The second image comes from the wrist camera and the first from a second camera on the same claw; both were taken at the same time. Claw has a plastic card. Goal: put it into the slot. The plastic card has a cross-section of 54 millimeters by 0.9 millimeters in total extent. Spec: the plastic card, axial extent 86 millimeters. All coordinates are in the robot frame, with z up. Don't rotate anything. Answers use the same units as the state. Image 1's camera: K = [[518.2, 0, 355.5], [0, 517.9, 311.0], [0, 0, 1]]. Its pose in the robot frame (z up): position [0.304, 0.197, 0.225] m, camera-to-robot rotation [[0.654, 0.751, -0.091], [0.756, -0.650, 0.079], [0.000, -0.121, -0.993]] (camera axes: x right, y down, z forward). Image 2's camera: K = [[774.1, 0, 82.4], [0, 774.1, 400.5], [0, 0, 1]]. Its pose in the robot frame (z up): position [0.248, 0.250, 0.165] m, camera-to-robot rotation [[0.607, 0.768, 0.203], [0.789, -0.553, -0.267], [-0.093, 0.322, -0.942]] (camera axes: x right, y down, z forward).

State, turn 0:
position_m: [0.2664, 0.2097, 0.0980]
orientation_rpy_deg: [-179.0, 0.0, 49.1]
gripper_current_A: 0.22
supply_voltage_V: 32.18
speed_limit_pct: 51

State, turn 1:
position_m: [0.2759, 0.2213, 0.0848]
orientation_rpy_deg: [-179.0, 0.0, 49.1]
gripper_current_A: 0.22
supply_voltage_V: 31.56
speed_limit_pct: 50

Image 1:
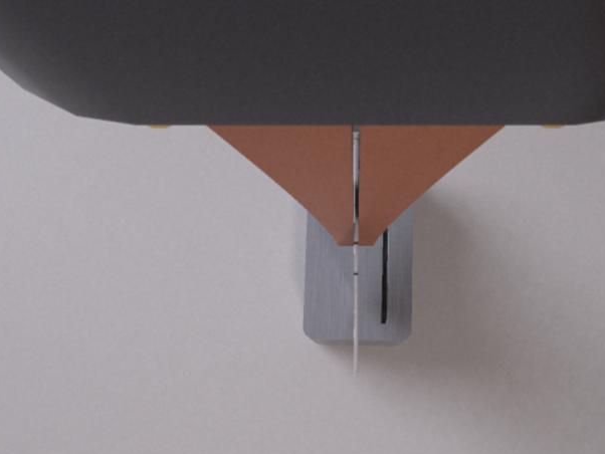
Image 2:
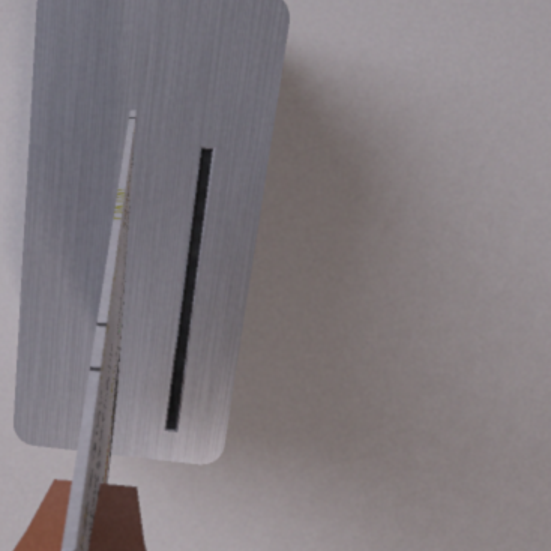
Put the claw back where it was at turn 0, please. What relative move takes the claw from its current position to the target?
[-0.0095, -0.0116, 0.0132]
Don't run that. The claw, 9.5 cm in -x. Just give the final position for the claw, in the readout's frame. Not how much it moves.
[0.1809, 0.2213, 0.0848]
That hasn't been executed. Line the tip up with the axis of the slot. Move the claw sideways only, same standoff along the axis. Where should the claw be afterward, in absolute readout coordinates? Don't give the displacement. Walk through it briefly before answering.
Now at [0.2759, 0.2213, 0.0848]
Move by [0.0138, 0.0046, 0.0000]
x: 0.2759 + 0.0138 = 0.2897
y: 0.2213 + 0.0046 = 0.2259
z: 0.0848 + 0.0000 = 0.0848
So: [0.2897, 0.2259, 0.0848]
